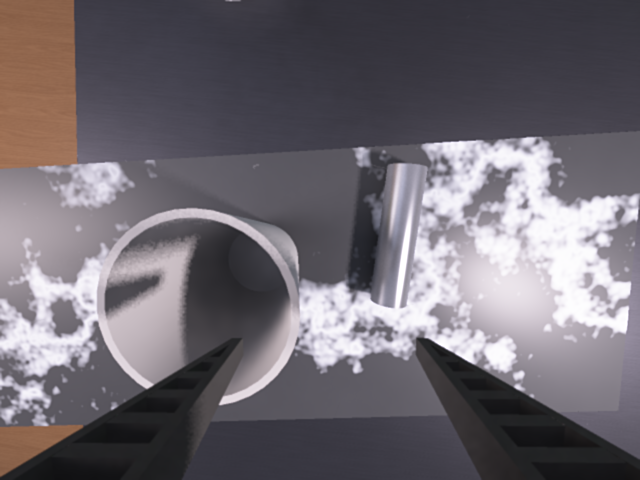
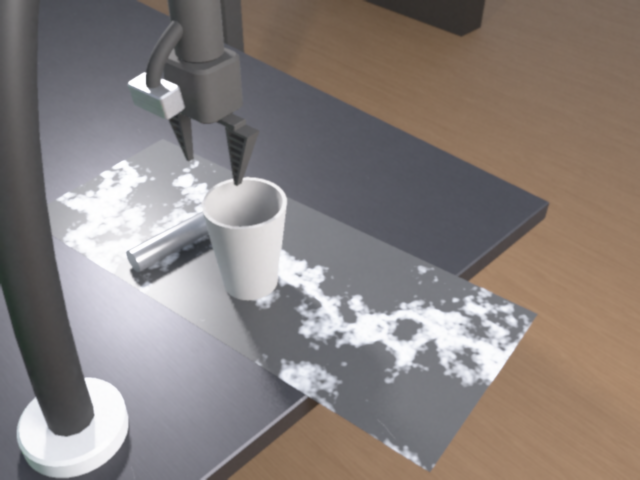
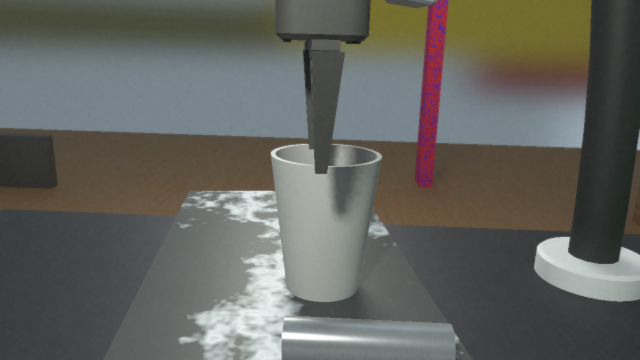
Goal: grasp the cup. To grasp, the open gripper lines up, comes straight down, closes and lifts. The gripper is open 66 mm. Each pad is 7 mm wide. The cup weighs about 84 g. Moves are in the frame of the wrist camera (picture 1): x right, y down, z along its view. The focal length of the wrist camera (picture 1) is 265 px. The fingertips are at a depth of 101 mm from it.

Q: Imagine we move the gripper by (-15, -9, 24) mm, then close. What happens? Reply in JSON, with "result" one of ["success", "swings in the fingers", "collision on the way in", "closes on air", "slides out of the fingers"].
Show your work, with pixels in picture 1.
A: Open fingertips: (225, 307) and (365, 306)
Their height above the table: 92 mm
Way in: clear.
The fingers overlap it by 17 mm from their tips.
Width at the pads: 5 mm
Once gripped, the pads press on it head-on.
Weight: about 84 g
Center of mass: (241, 275), 40 mm horizontally from the middle of where it's gripped
The pads can hold that.
Answer: {"result": "success"}
